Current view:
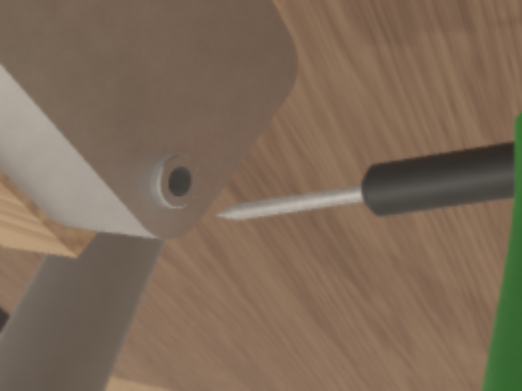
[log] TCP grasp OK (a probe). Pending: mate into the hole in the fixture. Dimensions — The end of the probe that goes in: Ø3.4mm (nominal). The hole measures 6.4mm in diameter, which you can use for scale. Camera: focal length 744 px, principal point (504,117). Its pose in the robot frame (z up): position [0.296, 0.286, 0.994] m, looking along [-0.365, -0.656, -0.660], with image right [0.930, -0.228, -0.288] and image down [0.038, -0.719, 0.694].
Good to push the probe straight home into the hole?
Not yet. Tilt the probe's rear end 13° down in the image and 5° closer to the camera, pivoting on its tip. Move the probe 6.2 mm up in the image and 8.0 mm closer to the camera. Then guide it straight in.
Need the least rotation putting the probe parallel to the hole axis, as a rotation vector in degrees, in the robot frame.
[0, -13, -3]
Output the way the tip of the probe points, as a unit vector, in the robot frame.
[-0.97, -0.06, 0.23]
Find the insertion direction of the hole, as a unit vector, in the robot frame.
[-1.00, 0.00, 0.00]
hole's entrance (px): (180,181)
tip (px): (217,215)
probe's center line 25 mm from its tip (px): (321,199)
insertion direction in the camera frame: [-0.93, -0.04, 0.36]
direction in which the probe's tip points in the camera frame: [-0.96, 0.16, 0.24]
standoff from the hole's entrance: 4.0 mm
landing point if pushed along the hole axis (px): (203,213)
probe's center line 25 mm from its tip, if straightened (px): (314,225)
